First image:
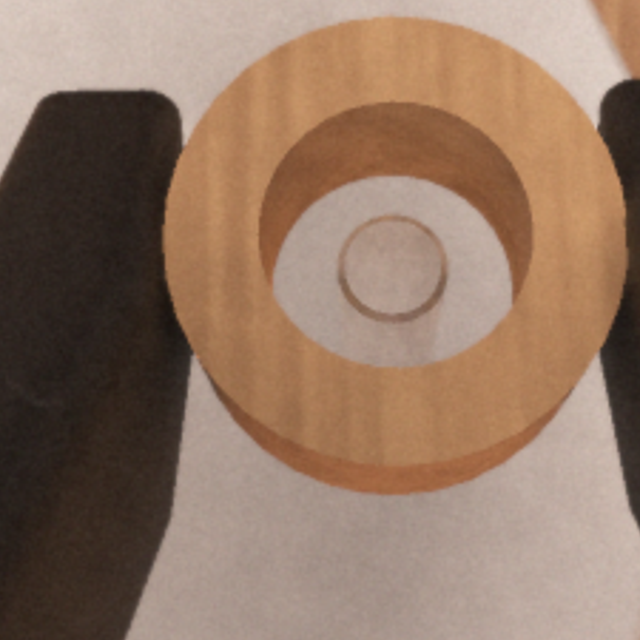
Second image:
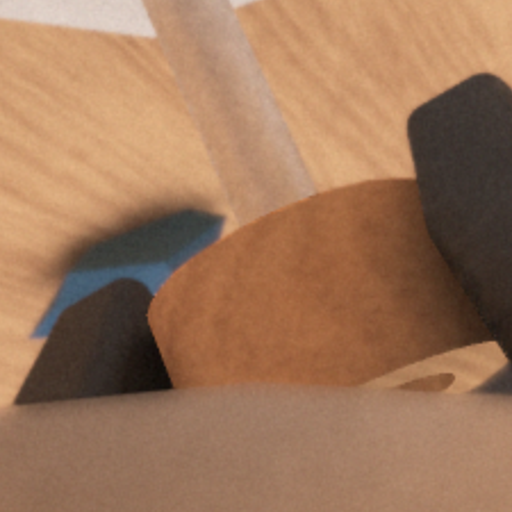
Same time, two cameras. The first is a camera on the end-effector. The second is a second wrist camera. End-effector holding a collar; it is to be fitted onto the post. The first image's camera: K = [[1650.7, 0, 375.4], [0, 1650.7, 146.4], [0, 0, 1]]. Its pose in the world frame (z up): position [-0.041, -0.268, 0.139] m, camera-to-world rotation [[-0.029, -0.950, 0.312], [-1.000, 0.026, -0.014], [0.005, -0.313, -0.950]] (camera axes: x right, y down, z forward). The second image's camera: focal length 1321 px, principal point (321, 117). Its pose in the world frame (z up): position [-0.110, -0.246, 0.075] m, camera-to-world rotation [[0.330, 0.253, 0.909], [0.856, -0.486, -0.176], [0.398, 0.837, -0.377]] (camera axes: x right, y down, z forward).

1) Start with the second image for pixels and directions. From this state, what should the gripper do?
It's lined up and straight, so push it straight on.
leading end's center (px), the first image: (392, 290)
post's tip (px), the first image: (392, 266)
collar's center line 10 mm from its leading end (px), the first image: (395, 245)
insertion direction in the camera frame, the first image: [0.00, 0.31, 0.95]
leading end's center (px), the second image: (294, 257)
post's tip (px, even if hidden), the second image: (293, 243)
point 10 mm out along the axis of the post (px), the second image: (347, 363)
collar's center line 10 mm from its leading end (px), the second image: (350, 380)
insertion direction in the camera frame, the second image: [-0.40, -0.84, 0.38]
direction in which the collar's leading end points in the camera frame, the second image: [-0.40, -0.84, 0.38]
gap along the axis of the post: 1.6 mm
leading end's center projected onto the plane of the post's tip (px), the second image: (286, 238)
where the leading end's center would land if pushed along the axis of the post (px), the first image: (391, 296)
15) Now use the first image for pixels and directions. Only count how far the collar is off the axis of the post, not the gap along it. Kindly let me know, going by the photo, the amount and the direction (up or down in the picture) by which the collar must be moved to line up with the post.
Up, 1.8 mm
